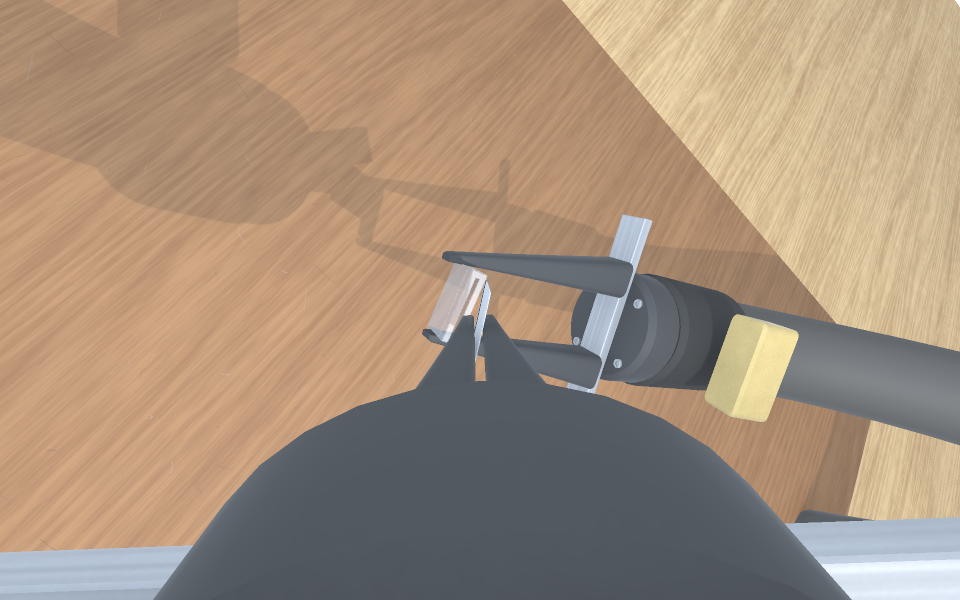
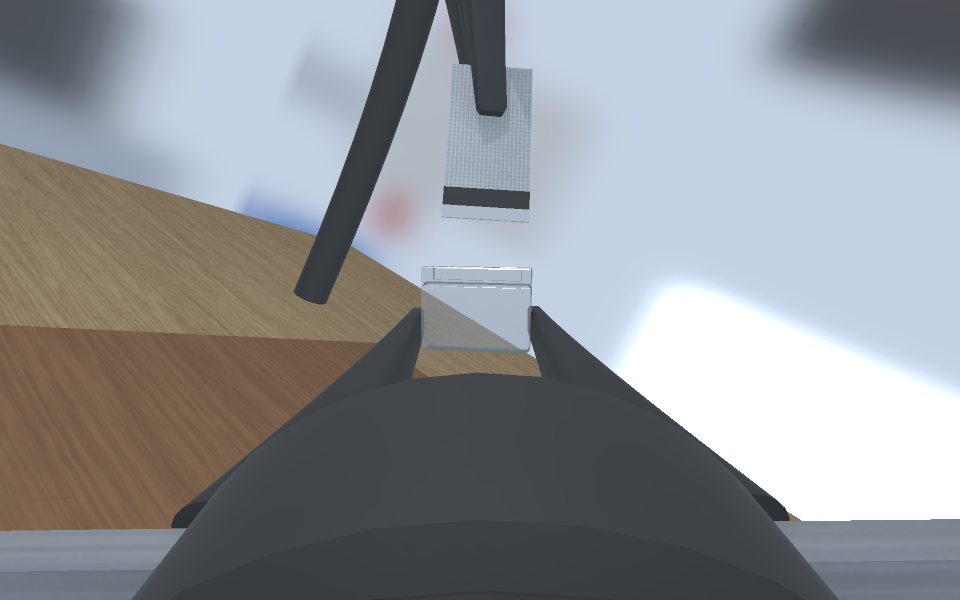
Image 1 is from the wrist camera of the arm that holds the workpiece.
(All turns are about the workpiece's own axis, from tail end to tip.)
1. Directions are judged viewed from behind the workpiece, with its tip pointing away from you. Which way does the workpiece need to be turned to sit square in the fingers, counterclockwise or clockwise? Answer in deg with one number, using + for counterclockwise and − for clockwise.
15

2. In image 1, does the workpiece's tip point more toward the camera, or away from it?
away

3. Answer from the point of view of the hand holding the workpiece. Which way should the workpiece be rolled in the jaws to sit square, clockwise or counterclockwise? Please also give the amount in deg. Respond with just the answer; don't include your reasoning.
counterclockwise, 15°

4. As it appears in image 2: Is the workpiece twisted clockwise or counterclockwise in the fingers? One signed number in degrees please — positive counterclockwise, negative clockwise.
15
